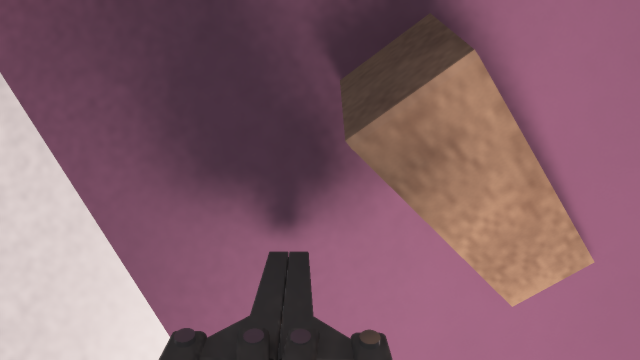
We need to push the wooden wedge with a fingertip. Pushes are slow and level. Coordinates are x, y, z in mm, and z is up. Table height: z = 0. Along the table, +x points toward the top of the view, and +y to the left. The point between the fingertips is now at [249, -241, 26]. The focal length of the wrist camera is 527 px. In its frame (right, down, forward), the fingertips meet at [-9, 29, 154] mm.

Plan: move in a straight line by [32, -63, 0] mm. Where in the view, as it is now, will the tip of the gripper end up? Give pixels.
[524, 181]

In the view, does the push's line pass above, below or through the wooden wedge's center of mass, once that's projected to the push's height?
Below it

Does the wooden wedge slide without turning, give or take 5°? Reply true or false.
false
